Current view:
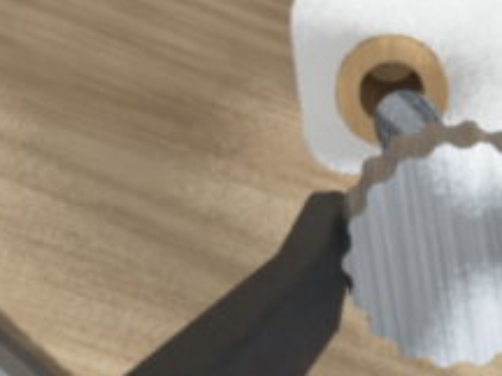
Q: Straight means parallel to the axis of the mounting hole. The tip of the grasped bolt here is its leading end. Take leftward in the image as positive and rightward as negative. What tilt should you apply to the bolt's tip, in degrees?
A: -4.7°
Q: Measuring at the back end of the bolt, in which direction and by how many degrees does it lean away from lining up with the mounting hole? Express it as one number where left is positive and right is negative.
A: -4.7°
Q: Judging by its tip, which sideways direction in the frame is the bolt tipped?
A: Left
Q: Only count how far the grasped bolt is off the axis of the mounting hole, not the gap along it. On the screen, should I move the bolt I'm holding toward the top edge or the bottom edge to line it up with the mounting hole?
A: top
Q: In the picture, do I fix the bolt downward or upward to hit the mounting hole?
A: Fix it upward in the picture.
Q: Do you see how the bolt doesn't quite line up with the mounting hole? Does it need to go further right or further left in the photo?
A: It needs to go further left.
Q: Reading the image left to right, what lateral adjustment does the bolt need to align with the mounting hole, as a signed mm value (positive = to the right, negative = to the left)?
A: -3 mm
